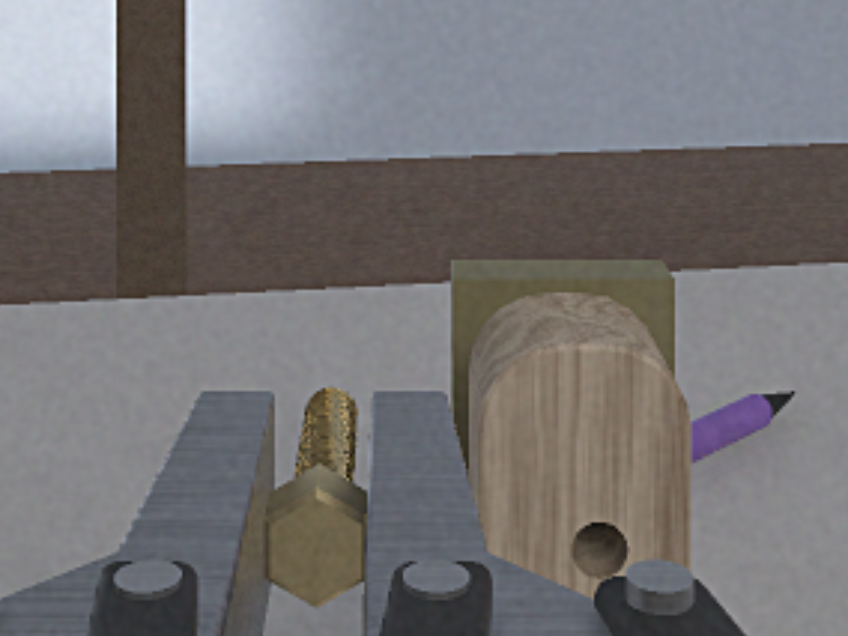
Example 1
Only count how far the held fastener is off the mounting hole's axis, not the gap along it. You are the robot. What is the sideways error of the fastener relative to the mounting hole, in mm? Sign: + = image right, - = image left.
-29 mm
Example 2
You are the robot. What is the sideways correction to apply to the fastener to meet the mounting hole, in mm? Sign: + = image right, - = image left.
+29 mm
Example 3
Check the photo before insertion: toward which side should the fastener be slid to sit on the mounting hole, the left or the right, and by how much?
The right, 29 mm
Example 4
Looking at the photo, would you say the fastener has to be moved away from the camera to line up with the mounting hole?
Yes
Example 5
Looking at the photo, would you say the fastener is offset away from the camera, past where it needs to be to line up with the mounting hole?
No
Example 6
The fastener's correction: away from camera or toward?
Away from the camera.
